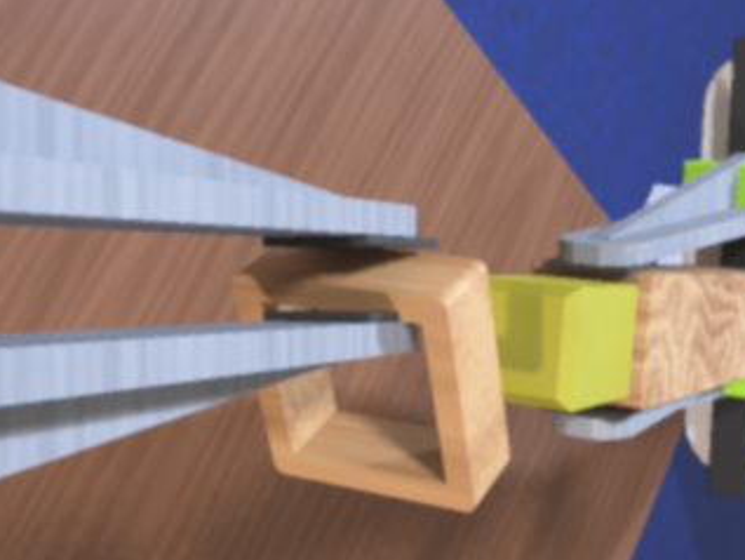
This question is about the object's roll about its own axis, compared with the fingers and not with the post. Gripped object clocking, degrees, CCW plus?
-7°
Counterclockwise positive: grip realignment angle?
+7°
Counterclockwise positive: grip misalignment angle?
-7°
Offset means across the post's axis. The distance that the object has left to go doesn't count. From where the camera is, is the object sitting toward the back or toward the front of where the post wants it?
back
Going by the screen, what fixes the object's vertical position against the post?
Bring it lower
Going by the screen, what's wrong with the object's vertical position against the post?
It's high
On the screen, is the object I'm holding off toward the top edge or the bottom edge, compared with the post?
top
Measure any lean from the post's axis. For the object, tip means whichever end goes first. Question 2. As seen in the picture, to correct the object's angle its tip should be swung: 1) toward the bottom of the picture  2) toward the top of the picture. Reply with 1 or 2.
1
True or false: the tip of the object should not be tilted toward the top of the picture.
True
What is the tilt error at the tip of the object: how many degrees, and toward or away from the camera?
5° toward the camera
